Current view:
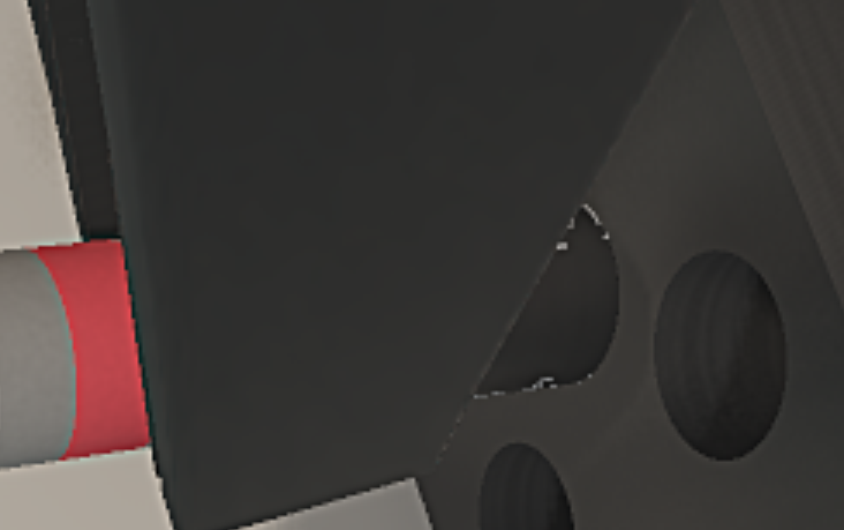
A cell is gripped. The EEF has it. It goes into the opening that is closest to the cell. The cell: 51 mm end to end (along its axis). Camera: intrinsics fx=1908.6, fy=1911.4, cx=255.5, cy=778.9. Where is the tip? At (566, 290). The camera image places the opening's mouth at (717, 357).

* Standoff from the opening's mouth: 7.2 mm
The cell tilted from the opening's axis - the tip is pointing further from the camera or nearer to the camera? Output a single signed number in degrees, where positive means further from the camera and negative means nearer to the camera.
1
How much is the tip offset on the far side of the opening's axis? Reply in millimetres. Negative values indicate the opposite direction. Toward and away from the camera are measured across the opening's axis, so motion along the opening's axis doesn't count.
8.5
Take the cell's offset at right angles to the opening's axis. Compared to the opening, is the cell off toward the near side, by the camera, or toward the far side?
Toward the far side, 8.5 mm.
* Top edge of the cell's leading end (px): (557, 195)
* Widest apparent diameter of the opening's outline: 210 px
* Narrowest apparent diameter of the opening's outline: 132 px
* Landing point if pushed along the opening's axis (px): (641, 280)
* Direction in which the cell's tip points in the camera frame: [0.89, -0.21, 0.41]
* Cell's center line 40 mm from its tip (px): (92, 349)
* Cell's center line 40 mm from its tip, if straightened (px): (87, 349)
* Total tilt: 1°
